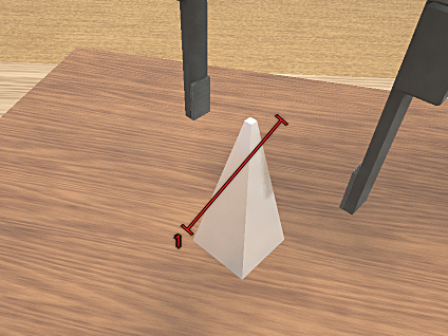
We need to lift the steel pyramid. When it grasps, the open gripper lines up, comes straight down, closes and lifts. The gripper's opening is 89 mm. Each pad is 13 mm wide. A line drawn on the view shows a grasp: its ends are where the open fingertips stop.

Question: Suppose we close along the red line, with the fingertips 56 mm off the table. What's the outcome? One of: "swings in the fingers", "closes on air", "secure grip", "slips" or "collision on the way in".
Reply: secure grip
